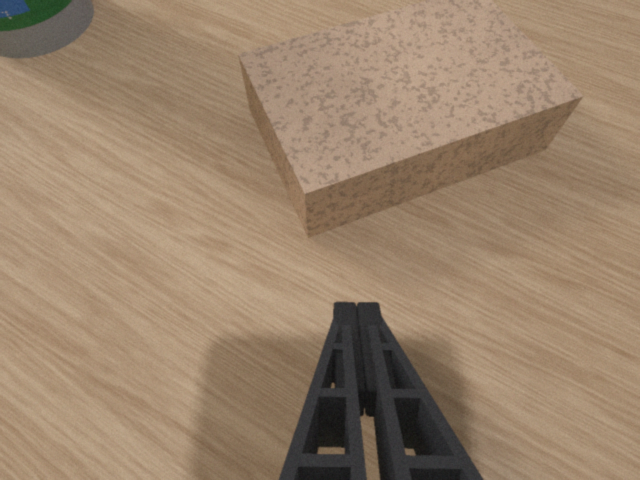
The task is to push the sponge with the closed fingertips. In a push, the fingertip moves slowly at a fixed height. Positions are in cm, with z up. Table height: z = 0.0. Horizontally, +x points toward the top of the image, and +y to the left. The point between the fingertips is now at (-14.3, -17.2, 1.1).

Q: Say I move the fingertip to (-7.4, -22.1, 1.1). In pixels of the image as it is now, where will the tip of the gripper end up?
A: (472, 144)

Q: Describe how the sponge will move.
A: It slides, and turns counterclockwise by about 10° (seen from above).
